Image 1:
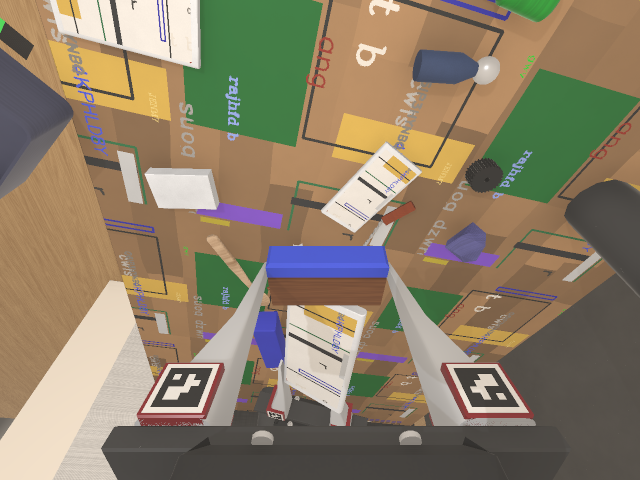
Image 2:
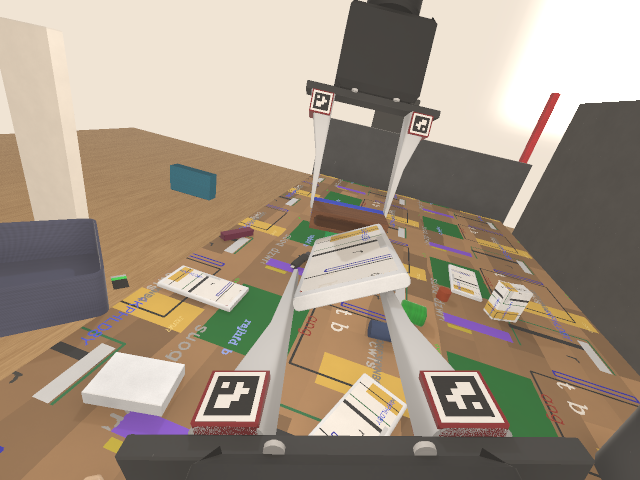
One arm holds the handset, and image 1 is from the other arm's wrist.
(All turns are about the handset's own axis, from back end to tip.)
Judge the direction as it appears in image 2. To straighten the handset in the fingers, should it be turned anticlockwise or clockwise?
clockwise
